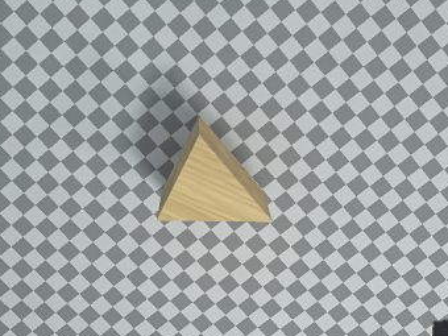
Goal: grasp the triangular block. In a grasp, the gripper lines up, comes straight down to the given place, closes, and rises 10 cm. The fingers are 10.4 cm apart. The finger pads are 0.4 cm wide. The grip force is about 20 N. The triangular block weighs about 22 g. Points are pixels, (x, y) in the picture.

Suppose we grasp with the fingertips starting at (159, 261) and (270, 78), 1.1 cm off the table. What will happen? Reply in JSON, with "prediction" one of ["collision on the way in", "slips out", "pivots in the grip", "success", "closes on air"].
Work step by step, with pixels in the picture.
Way in: clear.
The fingers overlap it by 2.7 cm from their tips.
Width at the pads: 2.7 cm
Once gripped, the pads press on it about 25° from head-on.
Weight: about 22 g
Center of mass: (209, 179), 0.2 cm horizontally from the middle of where it's gripped
The pads can hold that.
Answer: {"prediction": "success"}
